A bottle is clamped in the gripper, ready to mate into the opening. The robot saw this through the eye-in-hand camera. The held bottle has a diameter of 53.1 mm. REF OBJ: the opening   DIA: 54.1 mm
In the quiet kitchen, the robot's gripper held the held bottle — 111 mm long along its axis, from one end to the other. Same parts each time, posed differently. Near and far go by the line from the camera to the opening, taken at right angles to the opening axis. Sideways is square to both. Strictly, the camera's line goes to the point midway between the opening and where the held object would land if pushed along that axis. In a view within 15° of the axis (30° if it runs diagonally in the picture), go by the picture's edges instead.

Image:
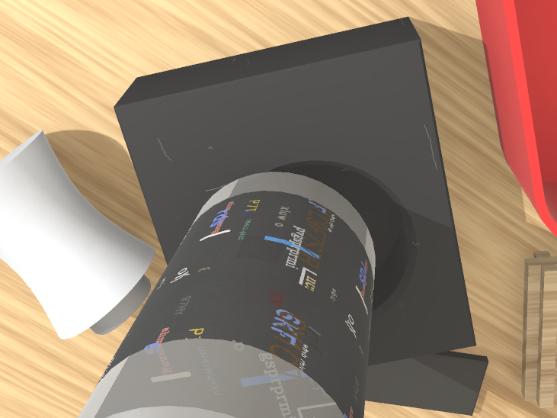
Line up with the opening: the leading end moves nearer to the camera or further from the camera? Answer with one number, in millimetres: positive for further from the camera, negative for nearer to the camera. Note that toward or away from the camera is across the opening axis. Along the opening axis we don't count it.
0

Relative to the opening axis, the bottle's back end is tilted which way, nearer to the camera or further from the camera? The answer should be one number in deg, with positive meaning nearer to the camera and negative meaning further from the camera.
1

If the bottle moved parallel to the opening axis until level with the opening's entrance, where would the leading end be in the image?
[282, 250]

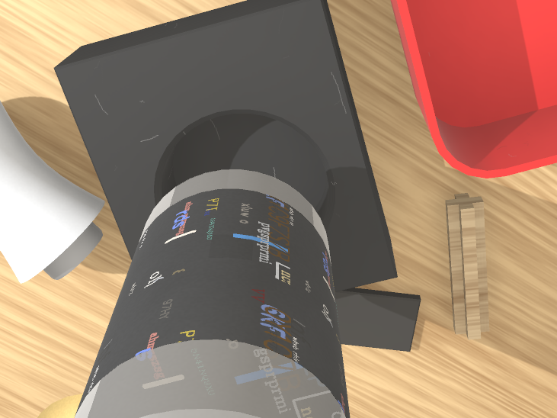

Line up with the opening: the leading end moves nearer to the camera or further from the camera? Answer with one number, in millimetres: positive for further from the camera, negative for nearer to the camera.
-4

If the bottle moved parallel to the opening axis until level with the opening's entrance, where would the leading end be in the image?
[245, 207]

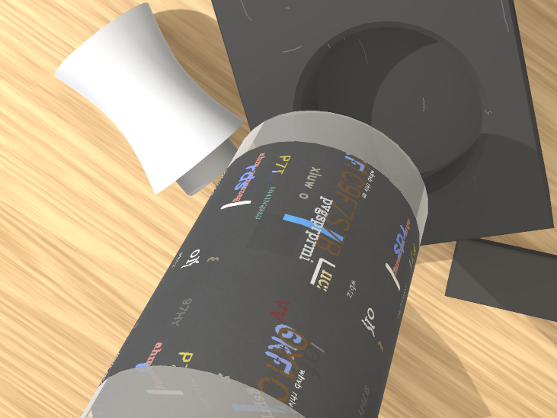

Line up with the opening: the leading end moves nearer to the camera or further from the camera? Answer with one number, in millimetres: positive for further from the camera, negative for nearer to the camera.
-14

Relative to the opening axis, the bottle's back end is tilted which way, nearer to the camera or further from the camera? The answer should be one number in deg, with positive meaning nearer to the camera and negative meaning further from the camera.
-17

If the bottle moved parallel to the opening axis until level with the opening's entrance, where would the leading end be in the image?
[350, 150]

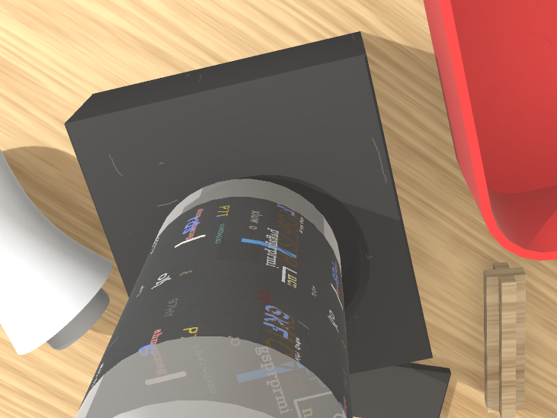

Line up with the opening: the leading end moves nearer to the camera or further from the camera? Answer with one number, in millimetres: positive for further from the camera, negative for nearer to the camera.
2

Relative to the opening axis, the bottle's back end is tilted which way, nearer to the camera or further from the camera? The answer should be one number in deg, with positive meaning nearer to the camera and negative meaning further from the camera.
2

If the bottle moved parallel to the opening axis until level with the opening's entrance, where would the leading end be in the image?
[248, 259]

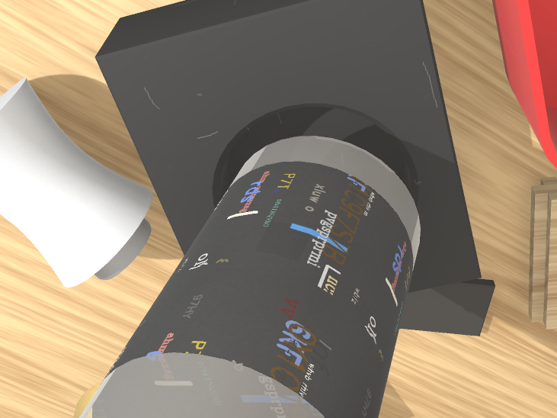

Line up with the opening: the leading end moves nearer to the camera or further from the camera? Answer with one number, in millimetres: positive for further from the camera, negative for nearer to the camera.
-2

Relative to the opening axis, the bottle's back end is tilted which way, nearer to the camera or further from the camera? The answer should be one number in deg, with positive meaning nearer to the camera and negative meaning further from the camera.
-1

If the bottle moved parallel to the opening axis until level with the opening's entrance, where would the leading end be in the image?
[324, 202]

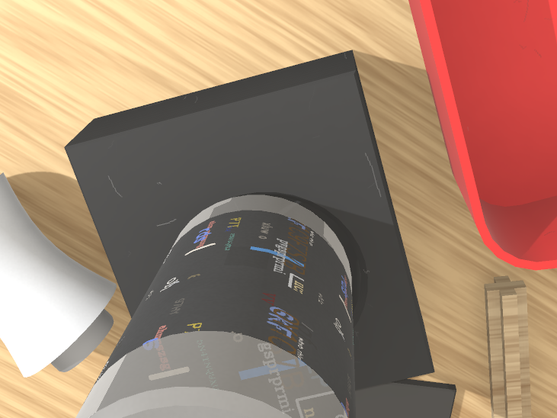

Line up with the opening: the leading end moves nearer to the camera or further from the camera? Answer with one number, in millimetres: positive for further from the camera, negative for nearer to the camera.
3

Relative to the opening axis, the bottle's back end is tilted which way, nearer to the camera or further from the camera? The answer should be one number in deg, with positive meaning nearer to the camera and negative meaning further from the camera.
3

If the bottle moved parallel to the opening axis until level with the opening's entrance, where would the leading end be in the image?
[260, 274]

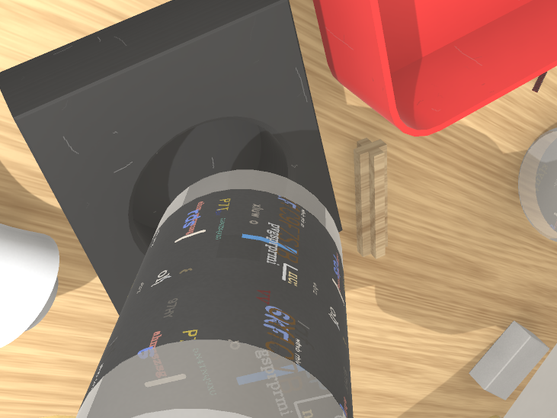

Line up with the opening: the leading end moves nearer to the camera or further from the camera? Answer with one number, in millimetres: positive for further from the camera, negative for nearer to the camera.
5

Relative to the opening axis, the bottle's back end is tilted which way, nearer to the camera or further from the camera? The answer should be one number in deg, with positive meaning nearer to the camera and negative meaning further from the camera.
24

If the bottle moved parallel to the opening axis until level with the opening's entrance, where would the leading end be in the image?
[203, 192]
